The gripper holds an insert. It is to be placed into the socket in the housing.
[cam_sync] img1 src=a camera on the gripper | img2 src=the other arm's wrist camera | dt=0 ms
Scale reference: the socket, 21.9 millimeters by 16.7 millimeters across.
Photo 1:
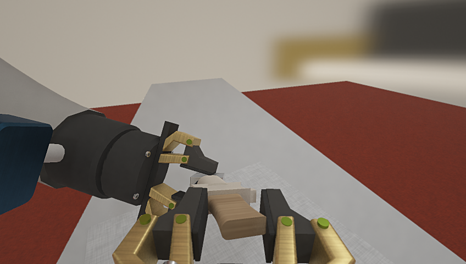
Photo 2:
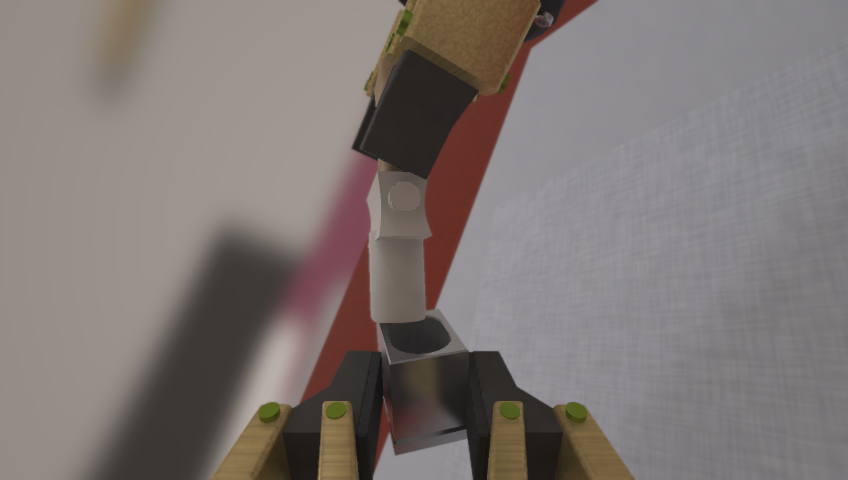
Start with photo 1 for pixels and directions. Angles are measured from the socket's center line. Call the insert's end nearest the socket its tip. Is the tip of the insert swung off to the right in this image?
No.
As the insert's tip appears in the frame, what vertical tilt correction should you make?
Tip tilted down
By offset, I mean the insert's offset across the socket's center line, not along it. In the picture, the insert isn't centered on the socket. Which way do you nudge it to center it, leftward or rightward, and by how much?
Leftward, 3.2 mm
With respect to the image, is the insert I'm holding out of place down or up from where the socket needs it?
up
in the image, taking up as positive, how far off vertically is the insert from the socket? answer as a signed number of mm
+5.1 mm
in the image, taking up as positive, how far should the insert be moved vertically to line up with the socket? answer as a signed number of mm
-5.1 mm
